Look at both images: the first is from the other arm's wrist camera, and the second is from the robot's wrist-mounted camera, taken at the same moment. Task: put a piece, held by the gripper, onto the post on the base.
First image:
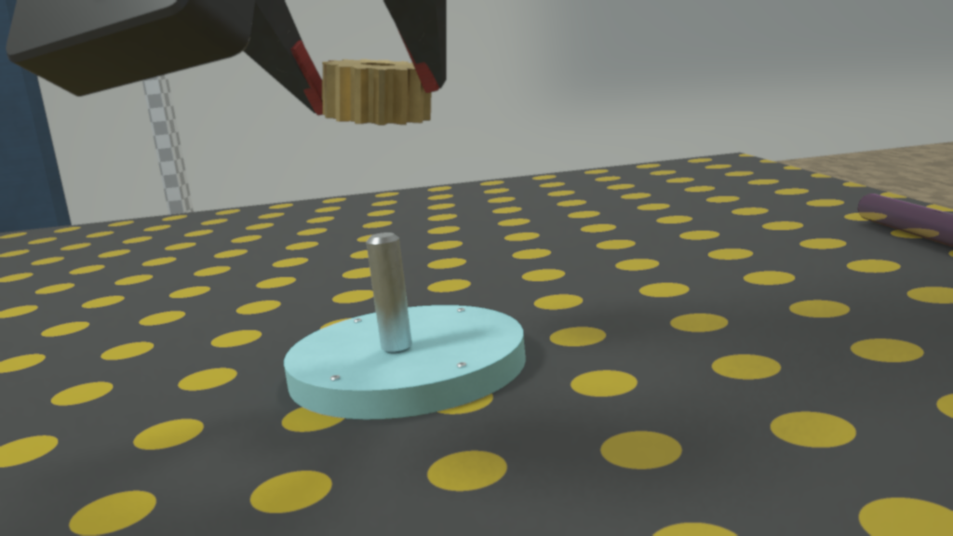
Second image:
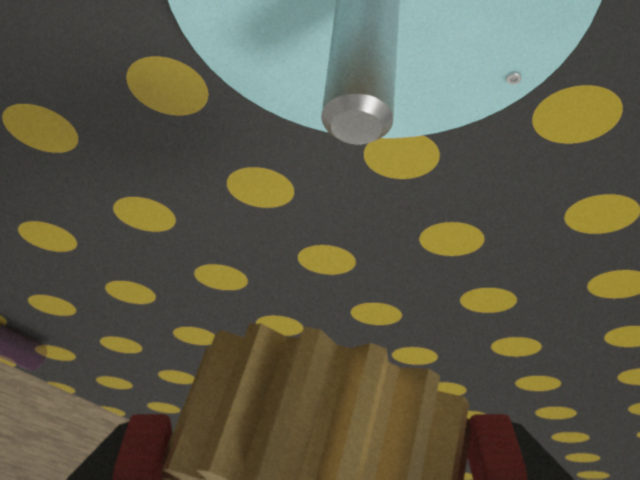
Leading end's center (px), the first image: (377, 116)
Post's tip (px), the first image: (381, 235)
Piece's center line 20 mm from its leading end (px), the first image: (378, 66)
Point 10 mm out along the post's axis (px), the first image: (378, 211)
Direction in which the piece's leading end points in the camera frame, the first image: [-0.05, 0.94, 0.33]
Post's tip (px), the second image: (356, 127)
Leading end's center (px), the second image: (335, 389)
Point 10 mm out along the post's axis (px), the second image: (352, 170)
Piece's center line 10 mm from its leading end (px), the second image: (319, 450)
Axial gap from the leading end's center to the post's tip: 47.2 mm
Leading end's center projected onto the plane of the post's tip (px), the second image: (356, 159)
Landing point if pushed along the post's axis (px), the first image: (392, 230)
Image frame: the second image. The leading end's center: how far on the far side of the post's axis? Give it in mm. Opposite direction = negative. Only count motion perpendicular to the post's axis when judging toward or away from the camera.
9.3
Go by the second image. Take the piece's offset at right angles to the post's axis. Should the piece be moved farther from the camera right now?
No
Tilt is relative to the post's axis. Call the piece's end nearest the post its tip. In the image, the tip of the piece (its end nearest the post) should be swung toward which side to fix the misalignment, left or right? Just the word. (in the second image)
left
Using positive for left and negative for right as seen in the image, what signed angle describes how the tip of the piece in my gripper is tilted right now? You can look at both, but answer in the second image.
-10°
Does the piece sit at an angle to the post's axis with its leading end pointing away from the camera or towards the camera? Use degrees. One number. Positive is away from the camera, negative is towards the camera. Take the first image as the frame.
6
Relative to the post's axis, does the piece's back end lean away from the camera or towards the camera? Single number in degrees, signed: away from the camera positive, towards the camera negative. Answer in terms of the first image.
-6
